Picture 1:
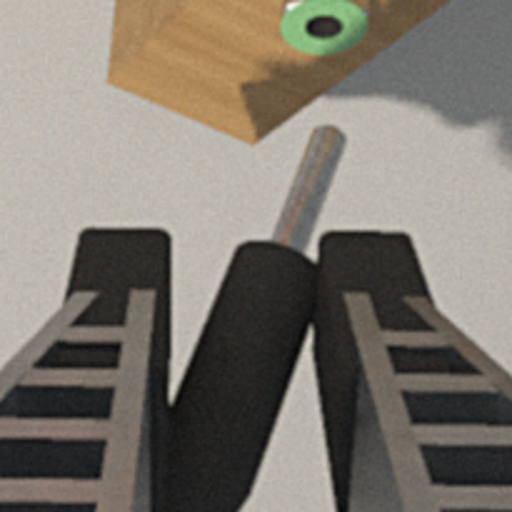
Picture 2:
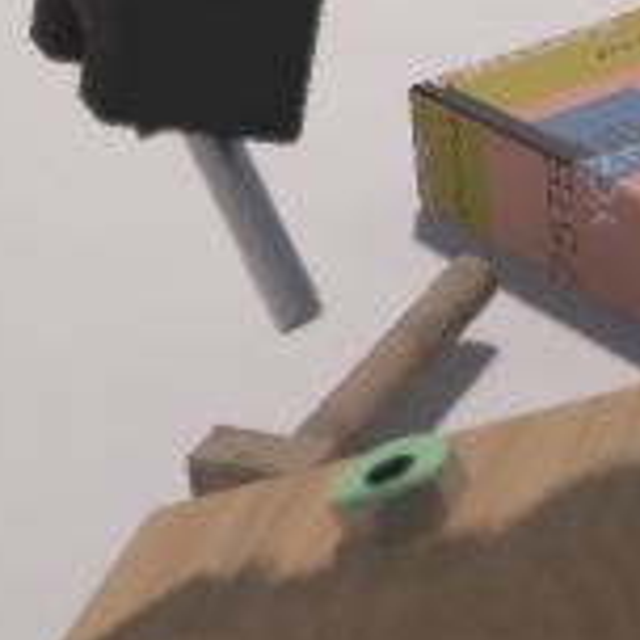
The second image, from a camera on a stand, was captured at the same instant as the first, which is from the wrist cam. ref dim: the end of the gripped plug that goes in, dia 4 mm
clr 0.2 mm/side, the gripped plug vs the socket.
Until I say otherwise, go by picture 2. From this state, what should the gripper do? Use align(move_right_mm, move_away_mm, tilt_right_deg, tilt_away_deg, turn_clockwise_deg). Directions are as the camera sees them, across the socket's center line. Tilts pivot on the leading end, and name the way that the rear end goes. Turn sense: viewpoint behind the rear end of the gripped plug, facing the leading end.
align(1.2, 0.9, 1, -18, 0)
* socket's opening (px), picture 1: x=323, y=26
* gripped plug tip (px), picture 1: x=331, y=133
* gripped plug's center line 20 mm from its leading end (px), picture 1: x=273, y=284
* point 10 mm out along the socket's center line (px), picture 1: x=325, y=97
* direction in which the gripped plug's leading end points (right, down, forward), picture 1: [0.36, -0.78, 0.51]
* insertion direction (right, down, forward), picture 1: [0.05, -0.85, 0.53]
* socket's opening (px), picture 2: x=389, y=470
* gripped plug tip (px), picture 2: x=304, y=326
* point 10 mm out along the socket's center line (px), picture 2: x=337, y=358
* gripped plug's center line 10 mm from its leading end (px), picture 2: x=245, y=206
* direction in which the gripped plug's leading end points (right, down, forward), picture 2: [0.44, 0.90, -0.06]
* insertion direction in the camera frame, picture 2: [0.39, 0.88, 0.26]
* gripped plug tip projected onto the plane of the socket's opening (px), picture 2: x=377, y=480
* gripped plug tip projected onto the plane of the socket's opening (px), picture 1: x=329, y=34
